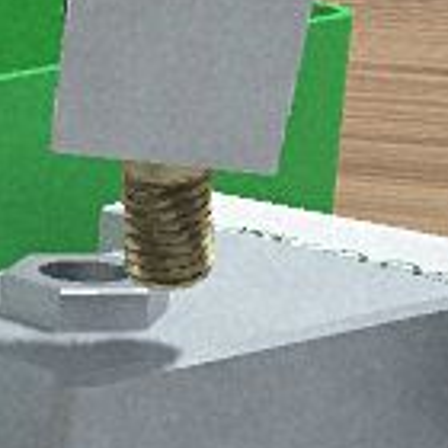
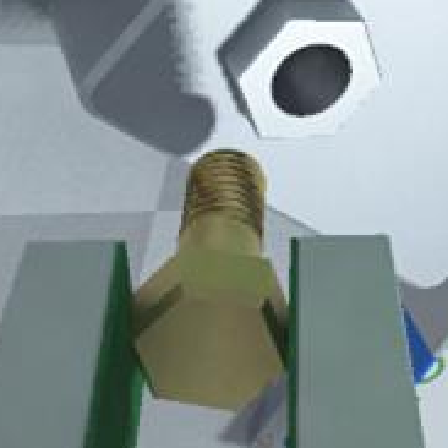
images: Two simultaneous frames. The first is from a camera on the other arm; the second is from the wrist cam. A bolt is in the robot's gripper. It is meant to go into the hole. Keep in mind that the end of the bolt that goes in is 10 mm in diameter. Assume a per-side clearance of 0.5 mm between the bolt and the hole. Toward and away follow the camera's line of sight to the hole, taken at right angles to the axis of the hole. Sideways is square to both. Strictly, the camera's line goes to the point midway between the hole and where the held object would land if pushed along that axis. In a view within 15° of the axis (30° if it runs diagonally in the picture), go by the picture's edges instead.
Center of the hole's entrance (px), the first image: (85, 271)
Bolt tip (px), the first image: (168, 268)
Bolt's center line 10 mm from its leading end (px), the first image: (167, 190)
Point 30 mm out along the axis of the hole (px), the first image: (102, 11)
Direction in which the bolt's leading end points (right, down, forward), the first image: [0.12, 0.77, 0.63]
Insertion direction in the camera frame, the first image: [-0.02, 0.94, 0.34]
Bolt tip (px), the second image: (226, 179)
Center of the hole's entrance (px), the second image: (311, 80)
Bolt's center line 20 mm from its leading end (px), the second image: (216, 285)
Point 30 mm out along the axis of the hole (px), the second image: (408, 232)
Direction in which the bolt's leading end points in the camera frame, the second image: [-0.02, -0.39, 0.92]
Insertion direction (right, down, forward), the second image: [-0.36, -0.44, 0.82]
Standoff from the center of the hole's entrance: 3.9 mm
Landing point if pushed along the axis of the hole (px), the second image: (218, 161)
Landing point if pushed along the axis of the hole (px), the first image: (165, 302)
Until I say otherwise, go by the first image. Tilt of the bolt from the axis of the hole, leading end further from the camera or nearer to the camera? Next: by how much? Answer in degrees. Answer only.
20° further
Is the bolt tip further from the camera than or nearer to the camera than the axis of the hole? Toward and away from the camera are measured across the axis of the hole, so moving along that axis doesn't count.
Nearer
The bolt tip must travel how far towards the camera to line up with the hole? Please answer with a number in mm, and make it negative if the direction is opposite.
-12.6
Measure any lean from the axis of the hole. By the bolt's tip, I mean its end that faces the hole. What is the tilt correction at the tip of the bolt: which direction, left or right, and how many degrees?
Left, 5°
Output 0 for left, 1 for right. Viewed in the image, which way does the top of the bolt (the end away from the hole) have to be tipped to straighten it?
1
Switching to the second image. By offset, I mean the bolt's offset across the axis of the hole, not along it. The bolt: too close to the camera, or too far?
Too far
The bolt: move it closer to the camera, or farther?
Closer
